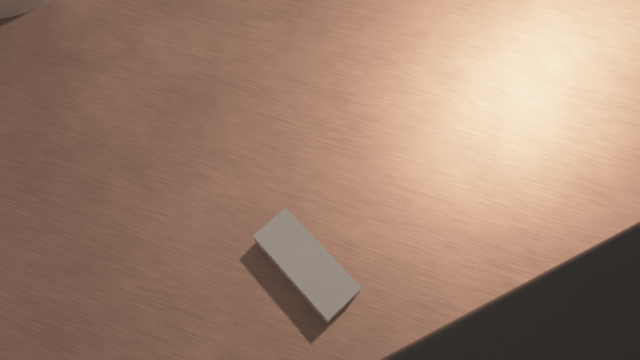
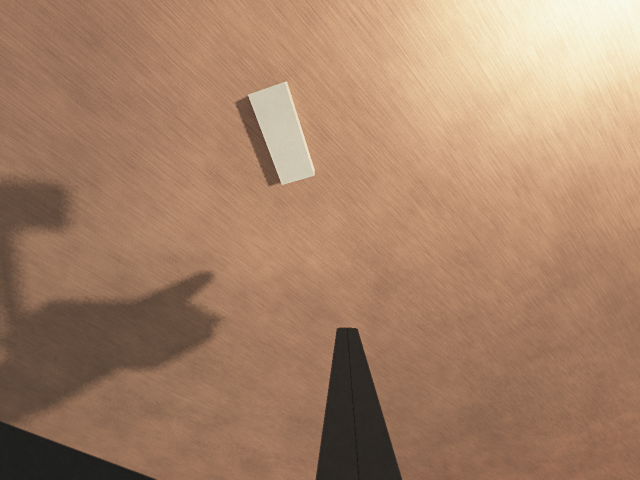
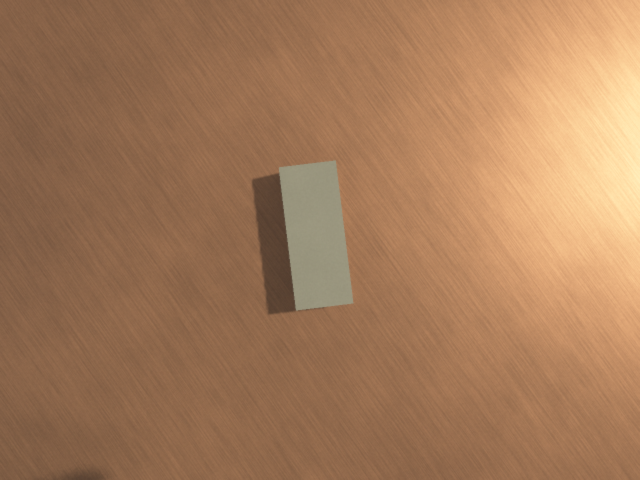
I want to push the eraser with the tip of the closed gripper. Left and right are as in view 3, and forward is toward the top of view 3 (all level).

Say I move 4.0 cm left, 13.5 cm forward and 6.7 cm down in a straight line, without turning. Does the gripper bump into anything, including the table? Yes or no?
No
